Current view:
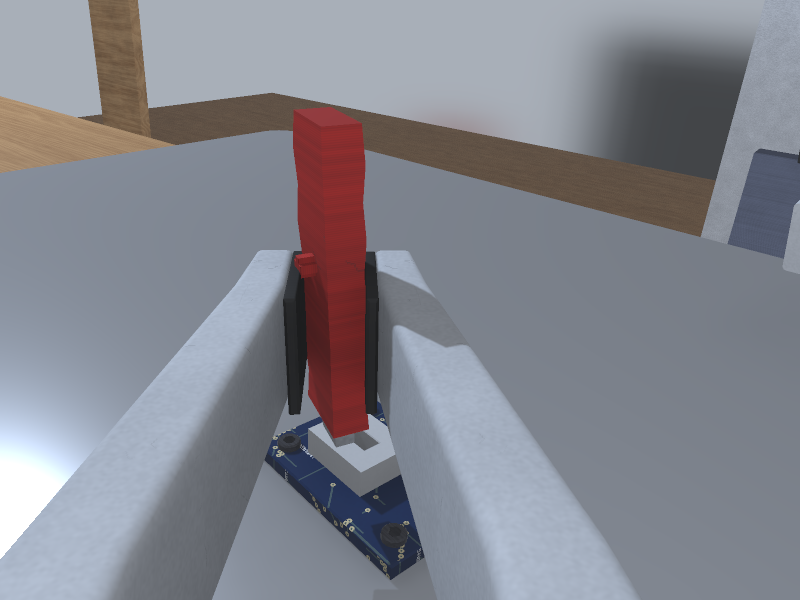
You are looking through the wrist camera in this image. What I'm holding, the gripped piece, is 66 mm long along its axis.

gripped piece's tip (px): (338, 434)
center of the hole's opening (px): (360, 436)
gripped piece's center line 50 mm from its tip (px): (329, 208)
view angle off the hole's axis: 53°
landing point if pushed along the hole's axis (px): (337, 468)
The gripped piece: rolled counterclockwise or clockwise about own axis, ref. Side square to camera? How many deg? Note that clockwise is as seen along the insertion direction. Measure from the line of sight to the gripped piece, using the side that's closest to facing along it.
counterclockwise, 19°
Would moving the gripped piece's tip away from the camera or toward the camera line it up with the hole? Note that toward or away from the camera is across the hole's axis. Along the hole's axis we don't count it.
away
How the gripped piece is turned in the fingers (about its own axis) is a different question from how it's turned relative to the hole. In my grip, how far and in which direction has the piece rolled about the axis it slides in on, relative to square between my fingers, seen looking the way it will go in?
21° counterclockwise
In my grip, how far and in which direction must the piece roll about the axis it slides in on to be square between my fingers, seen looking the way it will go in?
21° clockwise
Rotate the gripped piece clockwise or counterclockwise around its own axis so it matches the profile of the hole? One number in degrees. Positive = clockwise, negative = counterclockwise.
-18
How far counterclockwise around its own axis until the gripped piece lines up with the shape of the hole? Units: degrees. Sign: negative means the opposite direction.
18
